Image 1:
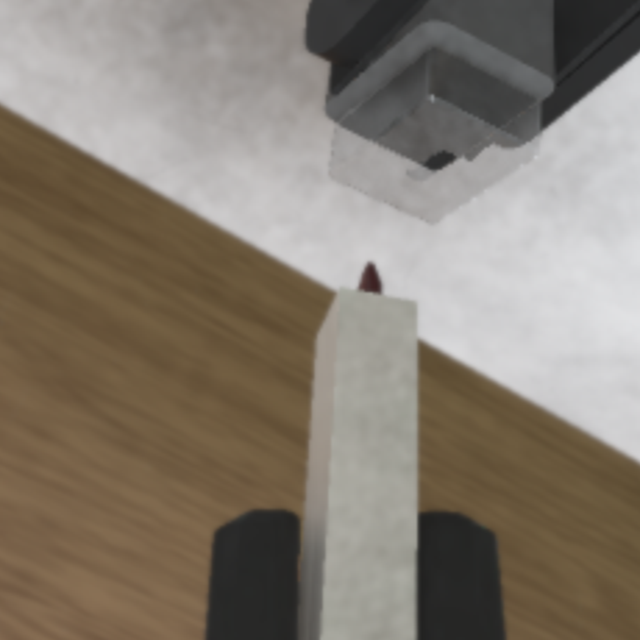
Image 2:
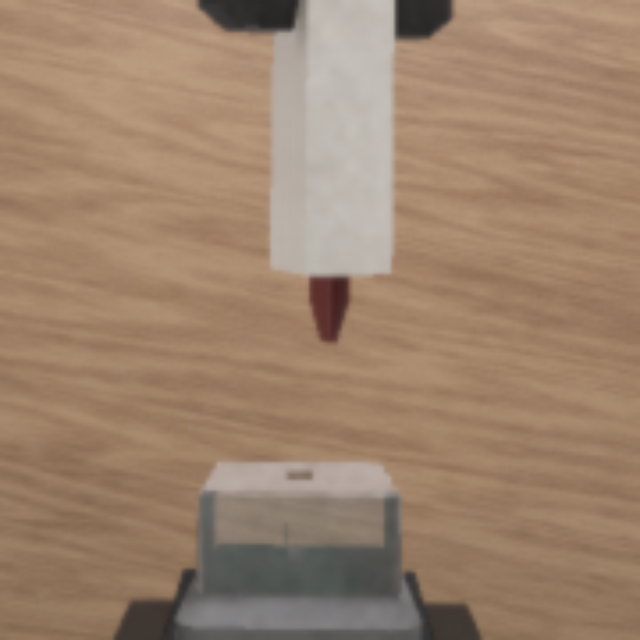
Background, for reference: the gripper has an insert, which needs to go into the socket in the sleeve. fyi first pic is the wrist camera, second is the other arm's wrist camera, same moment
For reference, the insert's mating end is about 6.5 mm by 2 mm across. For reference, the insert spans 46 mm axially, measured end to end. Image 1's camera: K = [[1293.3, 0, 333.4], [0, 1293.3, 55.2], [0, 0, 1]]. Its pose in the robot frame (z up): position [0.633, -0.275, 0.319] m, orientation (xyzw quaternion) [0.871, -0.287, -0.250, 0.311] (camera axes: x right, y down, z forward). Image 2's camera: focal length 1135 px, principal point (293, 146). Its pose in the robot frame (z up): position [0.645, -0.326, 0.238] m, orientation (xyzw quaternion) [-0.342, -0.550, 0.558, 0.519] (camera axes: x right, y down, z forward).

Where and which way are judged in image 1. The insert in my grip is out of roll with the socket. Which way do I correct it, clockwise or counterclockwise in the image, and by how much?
Clockwise, by 19°.
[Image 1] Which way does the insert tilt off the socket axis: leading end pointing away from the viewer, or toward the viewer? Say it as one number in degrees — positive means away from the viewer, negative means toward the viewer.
+5
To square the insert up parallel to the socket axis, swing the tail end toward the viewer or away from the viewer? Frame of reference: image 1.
Away
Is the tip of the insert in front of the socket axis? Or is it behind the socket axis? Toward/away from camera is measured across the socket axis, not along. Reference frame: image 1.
Behind
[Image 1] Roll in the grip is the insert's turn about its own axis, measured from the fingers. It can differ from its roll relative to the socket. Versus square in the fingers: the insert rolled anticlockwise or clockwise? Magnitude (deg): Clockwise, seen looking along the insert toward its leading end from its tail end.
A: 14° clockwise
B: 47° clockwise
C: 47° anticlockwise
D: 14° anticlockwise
A
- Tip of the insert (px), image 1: (368, 269)
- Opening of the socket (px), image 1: (431, 166)
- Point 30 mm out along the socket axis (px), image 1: (412, 424)
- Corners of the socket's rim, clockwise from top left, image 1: (405, 175), (441, 148), (458, 157), (421, 183)
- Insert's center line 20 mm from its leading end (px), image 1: (361, 439)
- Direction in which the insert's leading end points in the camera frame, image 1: [0.05, -0.71, 0.70]
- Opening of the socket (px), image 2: (299, 475)
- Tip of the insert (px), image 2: (328, 341)
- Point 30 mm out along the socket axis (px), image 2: (302, 123)
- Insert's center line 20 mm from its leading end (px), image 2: (330, 123)
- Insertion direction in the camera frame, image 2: [-0.01, 0.99, -0.16]
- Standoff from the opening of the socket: 11.0 mm
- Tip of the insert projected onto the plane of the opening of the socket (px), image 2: (327, 465)
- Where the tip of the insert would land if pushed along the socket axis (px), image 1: (376, 184)
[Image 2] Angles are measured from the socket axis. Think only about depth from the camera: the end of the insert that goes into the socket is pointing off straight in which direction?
Away from the camera
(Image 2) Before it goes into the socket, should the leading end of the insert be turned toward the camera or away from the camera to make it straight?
toward
